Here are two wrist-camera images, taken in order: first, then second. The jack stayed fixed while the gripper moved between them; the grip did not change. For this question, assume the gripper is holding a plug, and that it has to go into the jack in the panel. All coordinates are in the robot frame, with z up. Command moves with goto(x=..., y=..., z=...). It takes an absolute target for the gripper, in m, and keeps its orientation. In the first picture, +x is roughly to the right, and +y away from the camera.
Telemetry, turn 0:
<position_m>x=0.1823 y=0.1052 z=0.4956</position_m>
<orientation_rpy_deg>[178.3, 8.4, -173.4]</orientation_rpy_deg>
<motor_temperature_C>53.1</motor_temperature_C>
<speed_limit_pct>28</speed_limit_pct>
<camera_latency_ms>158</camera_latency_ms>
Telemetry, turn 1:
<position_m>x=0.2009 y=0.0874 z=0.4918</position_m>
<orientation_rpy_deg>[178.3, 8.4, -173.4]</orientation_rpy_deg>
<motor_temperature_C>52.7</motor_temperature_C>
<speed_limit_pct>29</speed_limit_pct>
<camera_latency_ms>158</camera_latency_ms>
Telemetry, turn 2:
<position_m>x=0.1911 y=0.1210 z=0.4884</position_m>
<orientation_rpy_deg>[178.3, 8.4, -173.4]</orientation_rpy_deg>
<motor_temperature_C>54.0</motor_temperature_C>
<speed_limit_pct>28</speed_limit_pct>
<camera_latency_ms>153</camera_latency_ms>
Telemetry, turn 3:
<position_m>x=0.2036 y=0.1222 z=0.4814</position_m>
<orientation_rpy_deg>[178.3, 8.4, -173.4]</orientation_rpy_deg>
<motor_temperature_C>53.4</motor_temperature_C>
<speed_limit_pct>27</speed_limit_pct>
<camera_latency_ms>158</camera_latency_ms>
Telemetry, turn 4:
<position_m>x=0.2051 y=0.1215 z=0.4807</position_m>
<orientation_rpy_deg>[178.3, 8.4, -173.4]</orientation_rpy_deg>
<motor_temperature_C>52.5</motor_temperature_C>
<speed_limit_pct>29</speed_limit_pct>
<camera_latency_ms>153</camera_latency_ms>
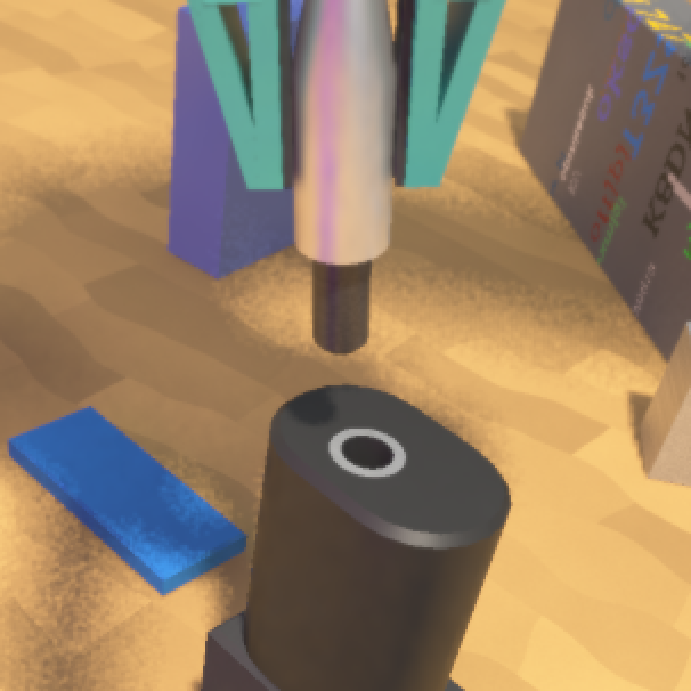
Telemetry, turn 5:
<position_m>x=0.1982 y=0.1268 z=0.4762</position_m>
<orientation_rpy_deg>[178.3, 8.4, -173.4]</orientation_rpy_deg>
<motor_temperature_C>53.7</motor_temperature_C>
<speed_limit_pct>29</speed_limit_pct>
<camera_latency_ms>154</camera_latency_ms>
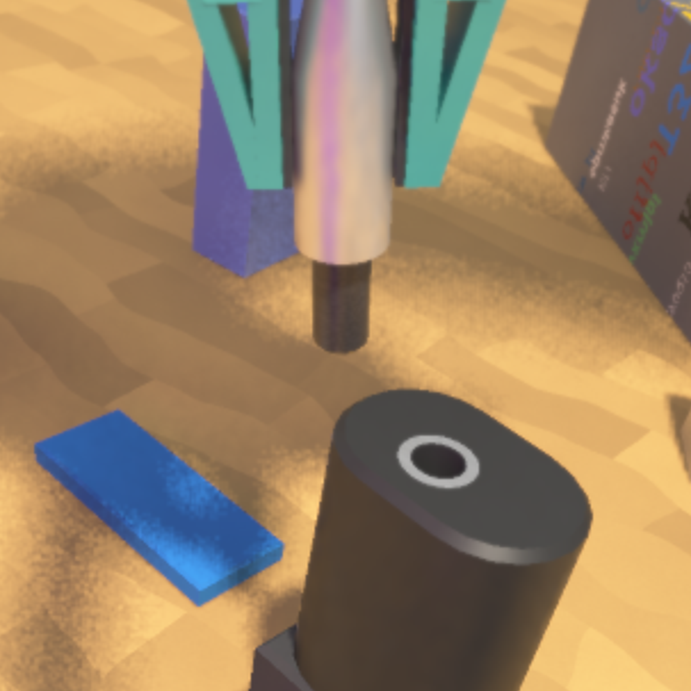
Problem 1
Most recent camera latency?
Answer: 154 ms
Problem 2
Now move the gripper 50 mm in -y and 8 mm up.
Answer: goto(x=0.1982, y=0.0768, z=0.4842)
